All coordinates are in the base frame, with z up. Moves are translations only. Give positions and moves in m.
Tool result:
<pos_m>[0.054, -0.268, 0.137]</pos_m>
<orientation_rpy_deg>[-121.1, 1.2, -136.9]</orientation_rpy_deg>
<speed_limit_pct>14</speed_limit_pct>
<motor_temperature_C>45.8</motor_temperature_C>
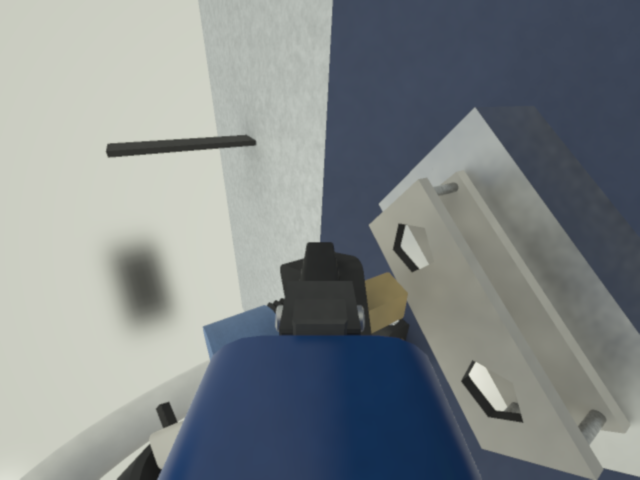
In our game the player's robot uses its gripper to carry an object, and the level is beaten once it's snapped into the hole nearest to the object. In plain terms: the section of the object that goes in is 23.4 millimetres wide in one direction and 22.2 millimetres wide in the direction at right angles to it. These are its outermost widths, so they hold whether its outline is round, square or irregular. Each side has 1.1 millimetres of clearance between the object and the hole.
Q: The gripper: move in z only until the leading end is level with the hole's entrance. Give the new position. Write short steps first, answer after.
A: Now at [0.054, -0.268, 0.137]
Move by [0.000, 0.000, -0.011]
x: 0.054 + 0.000 = 0.054
y: -0.268 + 0.000 = -0.268
z: 0.137 - 0.011 = 0.126
=> [0.054, -0.268, 0.126]
